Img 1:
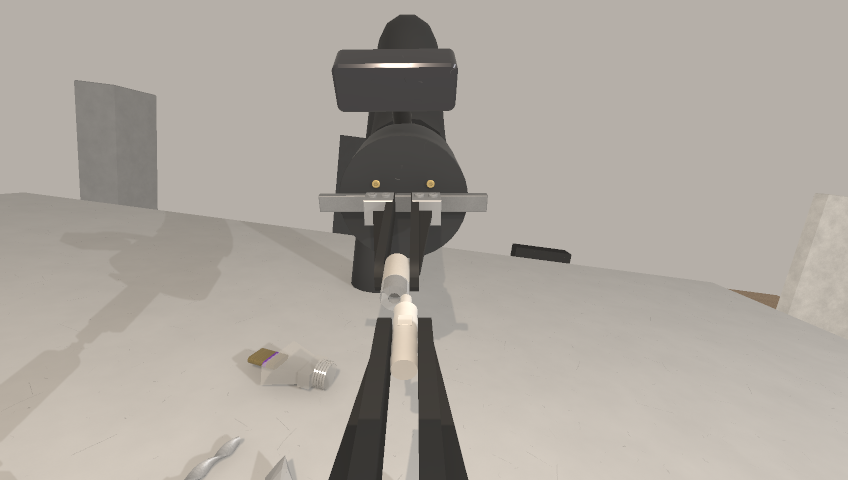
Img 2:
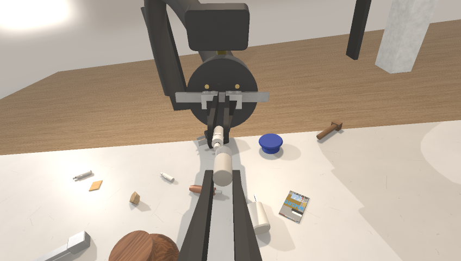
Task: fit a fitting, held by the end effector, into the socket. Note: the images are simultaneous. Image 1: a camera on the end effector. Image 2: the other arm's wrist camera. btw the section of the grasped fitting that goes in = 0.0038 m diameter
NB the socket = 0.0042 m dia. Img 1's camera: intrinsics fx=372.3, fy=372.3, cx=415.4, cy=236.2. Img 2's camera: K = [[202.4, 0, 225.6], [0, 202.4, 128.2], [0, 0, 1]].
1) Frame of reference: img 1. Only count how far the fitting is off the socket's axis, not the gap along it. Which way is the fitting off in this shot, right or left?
It's off to the right.

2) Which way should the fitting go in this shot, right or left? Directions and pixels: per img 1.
It should go left.

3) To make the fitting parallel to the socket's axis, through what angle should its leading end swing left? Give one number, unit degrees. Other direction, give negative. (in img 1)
-0.3

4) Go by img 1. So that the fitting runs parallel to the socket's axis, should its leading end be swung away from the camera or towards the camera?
away

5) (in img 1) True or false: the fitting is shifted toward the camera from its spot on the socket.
True

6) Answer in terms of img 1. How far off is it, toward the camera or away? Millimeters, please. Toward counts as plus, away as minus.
+2.0 mm
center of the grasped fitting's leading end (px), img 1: (406, 298)
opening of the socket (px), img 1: (394, 298)
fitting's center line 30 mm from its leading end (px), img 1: (404, 365)
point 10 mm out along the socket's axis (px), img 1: (392, 315)
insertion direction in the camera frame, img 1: [0.00, -0.40, 0.92]
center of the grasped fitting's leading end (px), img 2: (216, 148)
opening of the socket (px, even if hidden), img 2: (223, 153)
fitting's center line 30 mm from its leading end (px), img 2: (218, 130)
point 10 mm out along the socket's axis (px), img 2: (223, 145)
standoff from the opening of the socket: 2.7 mm
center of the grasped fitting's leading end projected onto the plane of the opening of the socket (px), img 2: (216, 150)
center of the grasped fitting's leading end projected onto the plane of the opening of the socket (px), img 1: (406, 294)

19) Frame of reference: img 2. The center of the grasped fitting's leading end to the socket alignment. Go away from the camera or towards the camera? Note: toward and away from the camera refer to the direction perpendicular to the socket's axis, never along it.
away

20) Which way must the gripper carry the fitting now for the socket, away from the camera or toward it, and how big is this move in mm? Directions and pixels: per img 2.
Away from the camera, 1.3 mm.
